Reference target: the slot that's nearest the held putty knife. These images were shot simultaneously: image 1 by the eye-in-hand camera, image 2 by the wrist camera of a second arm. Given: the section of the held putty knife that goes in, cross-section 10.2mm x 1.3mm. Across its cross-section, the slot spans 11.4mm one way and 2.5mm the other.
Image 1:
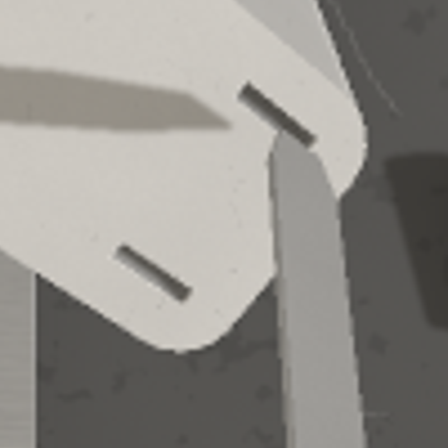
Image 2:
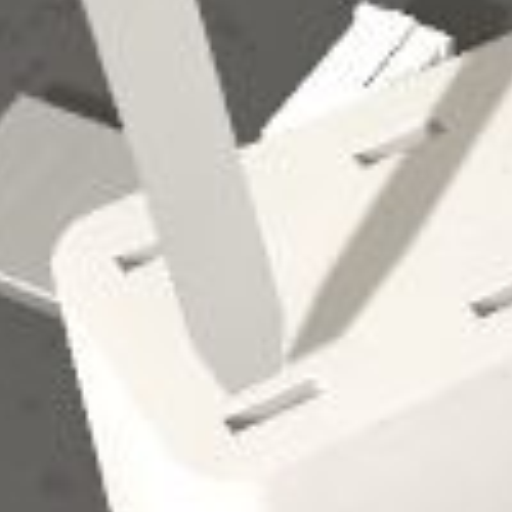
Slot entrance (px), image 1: (275, 119)
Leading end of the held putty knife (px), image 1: (299, 144)
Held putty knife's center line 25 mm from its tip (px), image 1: (310, 263)
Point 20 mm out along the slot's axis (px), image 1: (294, 184)
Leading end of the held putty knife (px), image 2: (254, 383)
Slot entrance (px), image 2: (274, 403)
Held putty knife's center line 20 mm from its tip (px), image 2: (214, 248)
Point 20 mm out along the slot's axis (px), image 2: (258, 289)
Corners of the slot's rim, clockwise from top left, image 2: (223, 417), (313, 375), (324, 390), (233, 432)
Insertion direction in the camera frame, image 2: [-0.02, 0.59, 0.81]
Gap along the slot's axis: 6.2 mm
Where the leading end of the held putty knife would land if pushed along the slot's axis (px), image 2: (259, 417)
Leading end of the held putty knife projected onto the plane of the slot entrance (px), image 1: (293, 125)
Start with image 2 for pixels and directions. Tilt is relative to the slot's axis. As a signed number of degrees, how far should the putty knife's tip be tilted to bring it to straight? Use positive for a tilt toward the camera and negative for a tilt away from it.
-8°
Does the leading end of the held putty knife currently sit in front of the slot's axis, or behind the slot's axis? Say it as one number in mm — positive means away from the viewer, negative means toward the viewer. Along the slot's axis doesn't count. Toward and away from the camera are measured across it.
-1.6
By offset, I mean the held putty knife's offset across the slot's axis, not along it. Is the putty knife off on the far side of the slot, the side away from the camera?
No
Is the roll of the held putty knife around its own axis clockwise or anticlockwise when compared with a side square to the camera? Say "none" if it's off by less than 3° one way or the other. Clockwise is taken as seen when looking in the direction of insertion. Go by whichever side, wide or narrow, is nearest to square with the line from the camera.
Anticlockwise
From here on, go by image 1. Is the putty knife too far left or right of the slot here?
right
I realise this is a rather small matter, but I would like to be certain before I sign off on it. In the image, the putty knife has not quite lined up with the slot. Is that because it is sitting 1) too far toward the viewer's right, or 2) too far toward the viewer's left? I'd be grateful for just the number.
1
